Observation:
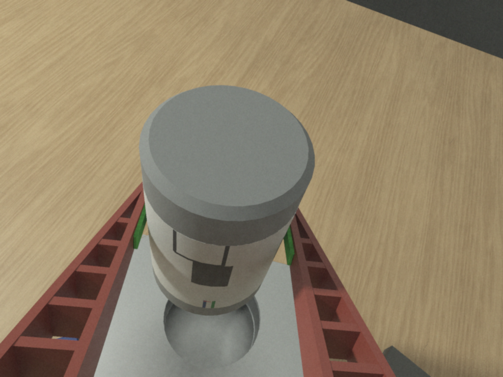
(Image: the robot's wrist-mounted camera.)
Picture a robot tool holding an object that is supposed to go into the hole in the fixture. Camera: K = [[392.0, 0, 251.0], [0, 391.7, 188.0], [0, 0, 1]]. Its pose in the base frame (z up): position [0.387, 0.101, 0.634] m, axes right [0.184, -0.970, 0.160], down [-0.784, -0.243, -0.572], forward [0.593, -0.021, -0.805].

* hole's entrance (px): [213, 316]
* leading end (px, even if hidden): [210, 261]
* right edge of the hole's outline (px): [260, 325]
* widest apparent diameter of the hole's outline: 98 px
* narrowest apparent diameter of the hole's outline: 96 px
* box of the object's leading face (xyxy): [159, 218, 259, 310]
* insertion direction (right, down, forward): [-0.16, 0.57, 0.80]
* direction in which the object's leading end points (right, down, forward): [-0.16, 0.57, 0.81]
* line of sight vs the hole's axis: 17.6°
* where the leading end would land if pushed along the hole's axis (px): [200, 317]
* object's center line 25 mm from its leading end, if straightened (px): [216, 224]
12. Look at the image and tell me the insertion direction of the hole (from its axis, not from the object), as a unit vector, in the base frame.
[0.00, 0.00, -1.00]
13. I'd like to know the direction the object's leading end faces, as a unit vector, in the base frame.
[0.00, 0.00, -1.00]
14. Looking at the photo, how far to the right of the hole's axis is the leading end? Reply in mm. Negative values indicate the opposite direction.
-5.7
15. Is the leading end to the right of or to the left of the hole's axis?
left
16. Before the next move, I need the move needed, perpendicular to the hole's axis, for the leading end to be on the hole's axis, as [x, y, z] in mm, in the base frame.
[1.9, -5.6, 0.0]
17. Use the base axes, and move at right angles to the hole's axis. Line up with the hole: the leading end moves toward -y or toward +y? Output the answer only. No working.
-y
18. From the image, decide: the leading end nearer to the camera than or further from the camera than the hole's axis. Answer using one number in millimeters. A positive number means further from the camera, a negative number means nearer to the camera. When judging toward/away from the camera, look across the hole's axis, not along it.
-1.7
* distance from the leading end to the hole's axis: 6.0 mm
